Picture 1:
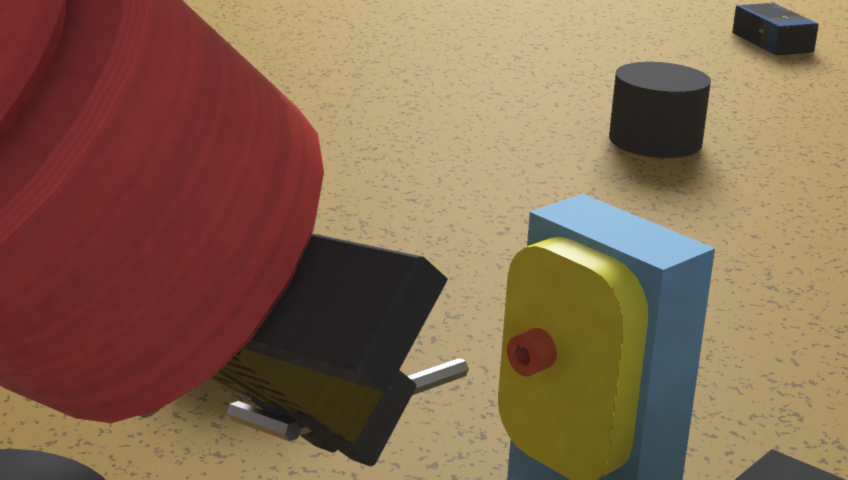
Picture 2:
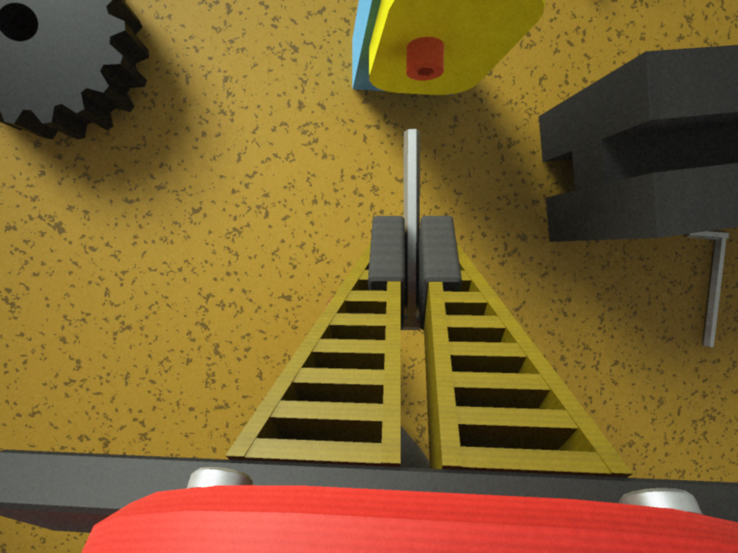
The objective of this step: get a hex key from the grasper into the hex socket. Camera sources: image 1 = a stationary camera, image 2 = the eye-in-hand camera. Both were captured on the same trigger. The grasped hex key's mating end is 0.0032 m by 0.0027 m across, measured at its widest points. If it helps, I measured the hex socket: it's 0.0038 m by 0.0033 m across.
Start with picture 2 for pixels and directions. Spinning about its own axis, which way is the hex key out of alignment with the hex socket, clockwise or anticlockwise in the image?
It's out anticlockwise.

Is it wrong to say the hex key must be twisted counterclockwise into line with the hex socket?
Yes

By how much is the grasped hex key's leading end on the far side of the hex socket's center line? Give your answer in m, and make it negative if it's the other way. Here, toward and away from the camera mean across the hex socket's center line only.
-0.0013

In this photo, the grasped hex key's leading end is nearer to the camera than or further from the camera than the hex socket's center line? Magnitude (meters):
nearer, 0.0013 m

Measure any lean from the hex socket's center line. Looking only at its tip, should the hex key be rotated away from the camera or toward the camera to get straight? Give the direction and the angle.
Toward the camera, 3°

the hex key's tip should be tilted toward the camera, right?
yes

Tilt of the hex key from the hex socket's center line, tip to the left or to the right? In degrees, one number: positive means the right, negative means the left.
-1

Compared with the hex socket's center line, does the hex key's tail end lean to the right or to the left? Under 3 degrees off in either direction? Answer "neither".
neither
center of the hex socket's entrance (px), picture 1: [522, 356]
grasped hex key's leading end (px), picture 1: [463, 367]
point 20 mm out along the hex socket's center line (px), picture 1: [437, 392]
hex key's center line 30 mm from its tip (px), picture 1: [324, 416]
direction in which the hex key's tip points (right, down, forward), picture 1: [0.73, -0.19, 0.66]
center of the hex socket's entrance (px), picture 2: [424, 72]
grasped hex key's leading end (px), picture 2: [411, 131]
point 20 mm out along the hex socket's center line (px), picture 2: [423, 176]
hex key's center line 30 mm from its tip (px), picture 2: [411, 285]
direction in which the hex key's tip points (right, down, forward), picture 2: [0.00, -1.00, -0.01]
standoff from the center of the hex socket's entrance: 0.0115 m
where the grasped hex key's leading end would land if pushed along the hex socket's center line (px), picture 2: [412, 69]
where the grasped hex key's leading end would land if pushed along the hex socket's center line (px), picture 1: [511, 346]
